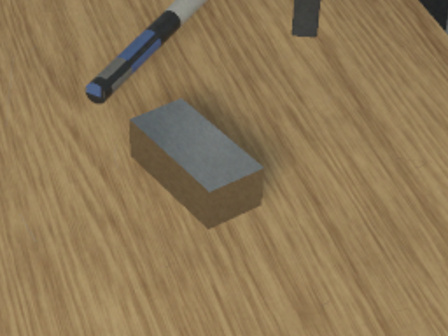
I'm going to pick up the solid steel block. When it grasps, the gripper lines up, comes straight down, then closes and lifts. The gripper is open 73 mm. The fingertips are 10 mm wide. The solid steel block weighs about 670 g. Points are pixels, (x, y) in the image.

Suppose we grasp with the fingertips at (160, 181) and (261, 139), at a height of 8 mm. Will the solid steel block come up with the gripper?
Yes
